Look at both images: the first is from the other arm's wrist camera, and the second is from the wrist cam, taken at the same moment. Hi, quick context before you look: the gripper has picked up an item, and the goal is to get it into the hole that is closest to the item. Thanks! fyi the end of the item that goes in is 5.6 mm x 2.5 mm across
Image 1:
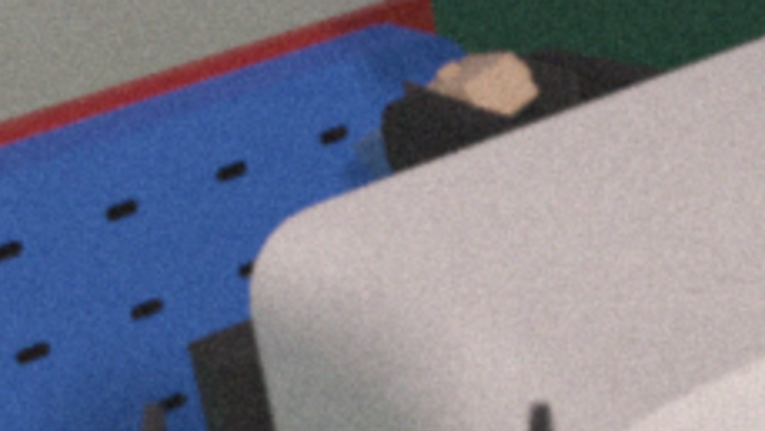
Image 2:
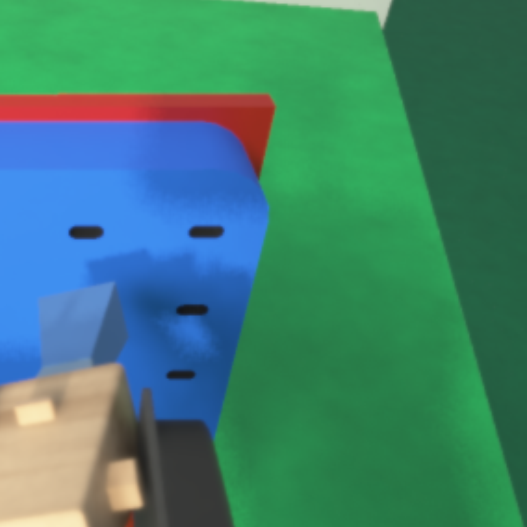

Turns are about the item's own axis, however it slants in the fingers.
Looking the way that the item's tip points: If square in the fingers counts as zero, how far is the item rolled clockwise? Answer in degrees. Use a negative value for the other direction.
-14.5

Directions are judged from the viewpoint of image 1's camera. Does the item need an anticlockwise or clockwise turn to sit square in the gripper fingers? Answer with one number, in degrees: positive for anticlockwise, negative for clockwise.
-14.5

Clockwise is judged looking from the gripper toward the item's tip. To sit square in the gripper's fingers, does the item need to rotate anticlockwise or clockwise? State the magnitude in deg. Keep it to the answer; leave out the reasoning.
clockwise, 14.5°

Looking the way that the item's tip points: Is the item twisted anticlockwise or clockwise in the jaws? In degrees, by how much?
anticlockwise, 14.5°
